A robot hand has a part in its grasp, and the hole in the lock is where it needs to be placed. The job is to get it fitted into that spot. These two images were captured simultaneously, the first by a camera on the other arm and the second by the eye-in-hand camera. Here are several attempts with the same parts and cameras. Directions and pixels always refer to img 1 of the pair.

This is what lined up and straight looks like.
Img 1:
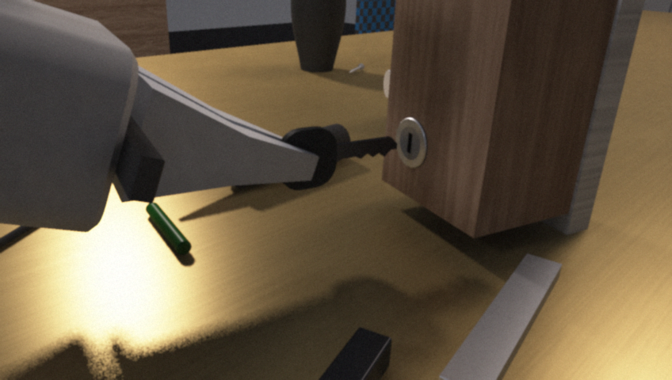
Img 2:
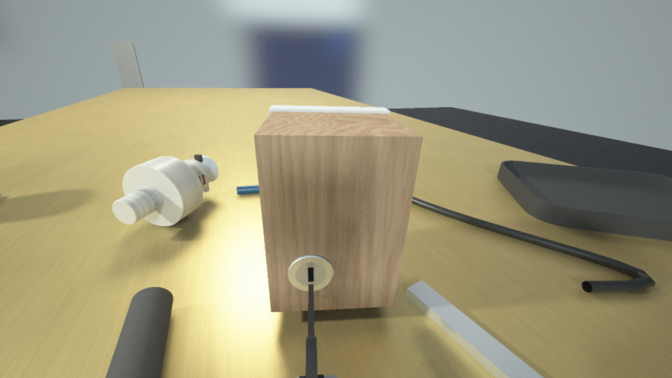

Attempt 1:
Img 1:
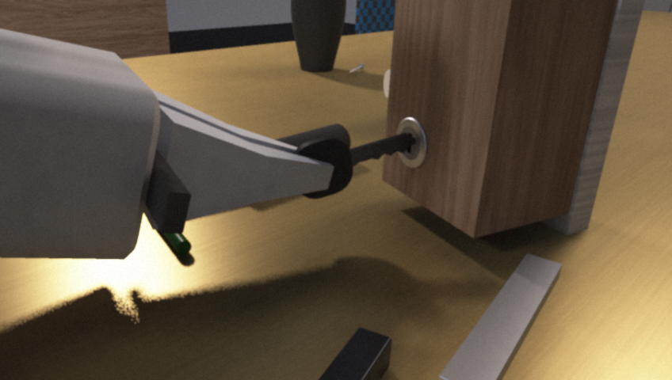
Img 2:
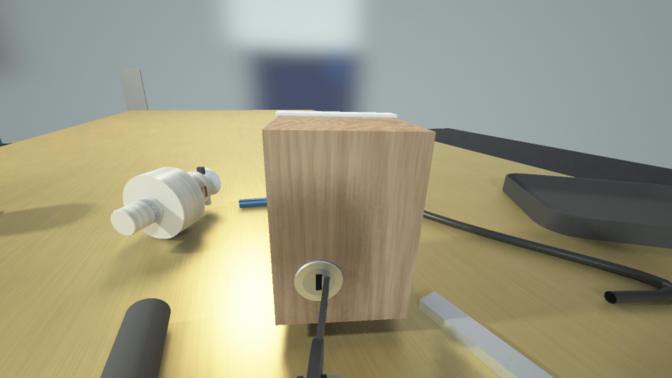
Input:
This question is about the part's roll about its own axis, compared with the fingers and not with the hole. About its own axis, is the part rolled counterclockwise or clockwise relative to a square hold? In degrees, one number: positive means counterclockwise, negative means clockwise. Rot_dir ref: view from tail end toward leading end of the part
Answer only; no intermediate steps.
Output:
1
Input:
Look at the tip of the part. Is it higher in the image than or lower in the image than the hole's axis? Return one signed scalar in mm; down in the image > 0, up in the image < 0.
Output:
-0.9
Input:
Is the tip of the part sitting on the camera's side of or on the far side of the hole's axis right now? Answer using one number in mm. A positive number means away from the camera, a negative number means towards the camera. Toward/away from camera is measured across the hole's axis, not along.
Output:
-4.2
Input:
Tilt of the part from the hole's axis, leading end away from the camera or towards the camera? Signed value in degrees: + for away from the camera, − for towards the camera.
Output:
-13
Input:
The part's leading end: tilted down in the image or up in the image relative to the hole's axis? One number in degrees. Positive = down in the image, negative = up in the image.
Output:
-8
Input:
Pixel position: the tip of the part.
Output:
[414, 140]
